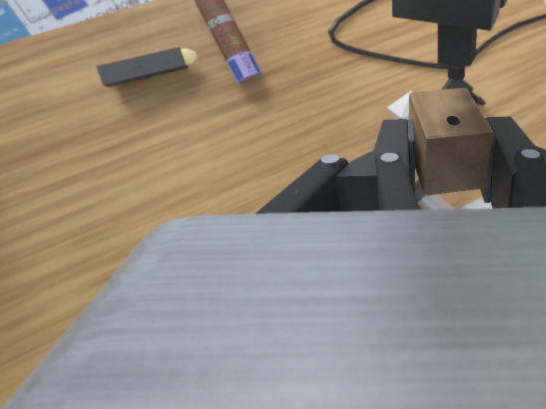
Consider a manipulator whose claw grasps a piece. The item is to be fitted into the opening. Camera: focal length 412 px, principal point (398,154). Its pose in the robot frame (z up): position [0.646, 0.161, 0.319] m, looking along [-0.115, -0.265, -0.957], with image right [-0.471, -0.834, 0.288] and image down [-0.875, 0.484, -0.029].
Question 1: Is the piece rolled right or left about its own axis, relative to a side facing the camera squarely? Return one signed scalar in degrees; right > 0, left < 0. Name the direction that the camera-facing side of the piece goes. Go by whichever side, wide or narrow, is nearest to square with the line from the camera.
-13

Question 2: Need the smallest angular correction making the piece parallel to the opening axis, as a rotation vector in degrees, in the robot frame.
[-1, -4, -1]

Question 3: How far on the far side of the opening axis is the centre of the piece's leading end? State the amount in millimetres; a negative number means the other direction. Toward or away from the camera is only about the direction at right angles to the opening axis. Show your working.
Tip at (456,77), opening at (453,120)
Gap along the axis ≈ 13.3 mm
Pushed straight in, it lands at (452,117)
Its miss has a component of 2.6 px away from the camera
Scale that way ≈ 1.85 px/mm
Offset = 2.6 / 1.85 = 1.4 mm
Answer: 1.4

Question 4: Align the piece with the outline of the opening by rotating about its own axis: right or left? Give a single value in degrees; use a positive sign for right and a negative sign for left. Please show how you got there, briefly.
Across its tip, its midline runs from (447,76) to (464,78)
Matched to the opening, that would run from (453,73) to (458,80)
So it's rolled about 60° right
Answer: -60

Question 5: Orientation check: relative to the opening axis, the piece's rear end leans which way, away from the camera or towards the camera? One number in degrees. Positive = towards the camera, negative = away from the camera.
-3

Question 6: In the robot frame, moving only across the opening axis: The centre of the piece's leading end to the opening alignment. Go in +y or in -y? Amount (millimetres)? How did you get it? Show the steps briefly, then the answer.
Move right ≈ 0.3 mm, along [-0.53, -0.75, 0.40]
Move away from the camera ≈ -1.4 mm, along [0.37, -0.63, -0.69]
y: 0.3 × -0.75 + -1.4 × -0.63 = 0.7 mm
Answer: +y, 0.7 mm

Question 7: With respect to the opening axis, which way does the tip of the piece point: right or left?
Right

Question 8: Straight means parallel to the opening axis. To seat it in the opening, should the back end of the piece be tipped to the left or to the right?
right
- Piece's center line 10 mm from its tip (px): (457,41)
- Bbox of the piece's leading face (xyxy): [447, 74, 464, 79]
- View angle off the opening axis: 57 degrees
